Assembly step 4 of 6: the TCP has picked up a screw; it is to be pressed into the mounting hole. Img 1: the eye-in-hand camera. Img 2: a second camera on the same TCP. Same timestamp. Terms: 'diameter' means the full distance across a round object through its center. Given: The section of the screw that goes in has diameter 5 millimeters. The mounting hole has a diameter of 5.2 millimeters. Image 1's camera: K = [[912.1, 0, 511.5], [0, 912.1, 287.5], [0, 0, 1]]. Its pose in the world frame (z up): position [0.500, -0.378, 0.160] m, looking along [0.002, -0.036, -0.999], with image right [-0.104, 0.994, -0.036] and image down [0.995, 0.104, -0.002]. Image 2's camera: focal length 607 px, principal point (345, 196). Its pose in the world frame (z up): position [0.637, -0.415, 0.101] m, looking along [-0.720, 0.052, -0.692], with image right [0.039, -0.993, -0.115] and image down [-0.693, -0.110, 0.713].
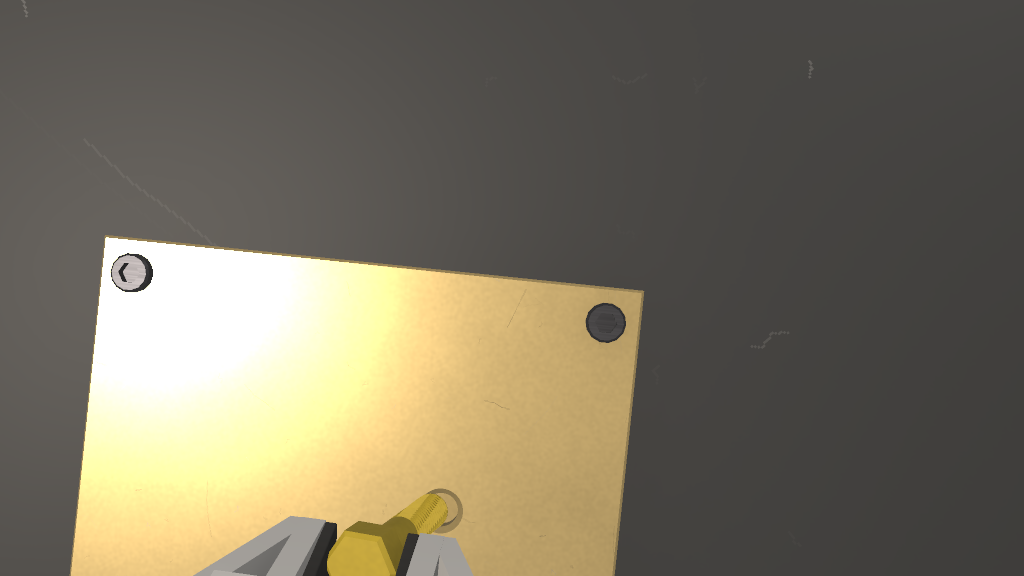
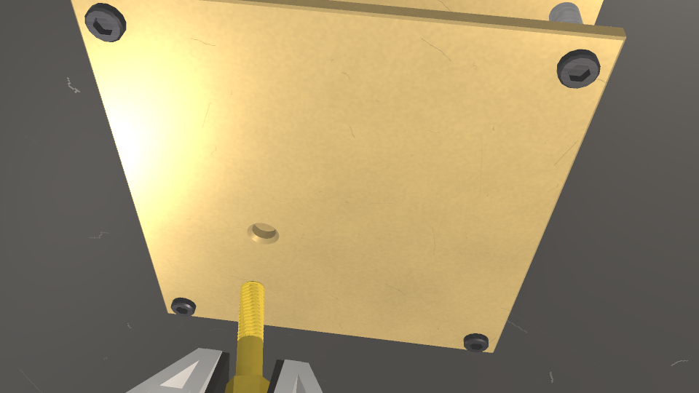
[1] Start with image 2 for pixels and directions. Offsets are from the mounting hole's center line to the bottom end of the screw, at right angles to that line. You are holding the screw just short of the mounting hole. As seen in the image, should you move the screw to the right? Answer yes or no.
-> No
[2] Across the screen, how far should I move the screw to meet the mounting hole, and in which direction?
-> 0.8 mm to the left
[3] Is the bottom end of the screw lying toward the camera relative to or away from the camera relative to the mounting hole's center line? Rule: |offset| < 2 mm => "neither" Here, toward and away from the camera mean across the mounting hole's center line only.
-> away
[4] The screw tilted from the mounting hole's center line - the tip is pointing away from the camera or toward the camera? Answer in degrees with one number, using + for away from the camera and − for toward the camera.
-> 4.4
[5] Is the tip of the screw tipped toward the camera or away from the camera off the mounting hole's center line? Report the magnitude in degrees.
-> away, 4.4 degrees
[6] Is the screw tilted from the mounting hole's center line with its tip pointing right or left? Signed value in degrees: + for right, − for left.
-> -10.3
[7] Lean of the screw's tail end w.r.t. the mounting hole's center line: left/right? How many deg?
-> right, 10.3 degrees
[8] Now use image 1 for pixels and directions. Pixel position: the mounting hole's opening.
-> (440, 510)
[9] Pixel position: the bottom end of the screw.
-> (431, 510)
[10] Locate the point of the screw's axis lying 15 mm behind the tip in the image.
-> (394, 539)
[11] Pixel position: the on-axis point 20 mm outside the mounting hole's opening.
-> (423, 547)
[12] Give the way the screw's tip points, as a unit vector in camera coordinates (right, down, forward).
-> [0.23, -0.01, 0.97]
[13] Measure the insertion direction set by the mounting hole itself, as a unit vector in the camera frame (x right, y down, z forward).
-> [0.04, 0.00, 1.00]
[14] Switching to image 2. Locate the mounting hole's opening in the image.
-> (263, 233)
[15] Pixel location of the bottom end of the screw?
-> (252, 287)
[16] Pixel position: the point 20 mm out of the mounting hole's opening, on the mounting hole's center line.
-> (241, 311)
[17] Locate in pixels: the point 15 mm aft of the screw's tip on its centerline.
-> (250, 351)
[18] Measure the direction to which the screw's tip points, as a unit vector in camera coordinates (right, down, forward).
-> [-0.08, -0.70, 0.71]
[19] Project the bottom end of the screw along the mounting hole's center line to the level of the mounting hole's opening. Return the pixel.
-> (264, 242)
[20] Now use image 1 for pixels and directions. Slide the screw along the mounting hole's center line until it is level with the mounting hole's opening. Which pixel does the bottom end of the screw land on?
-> (441, 491)
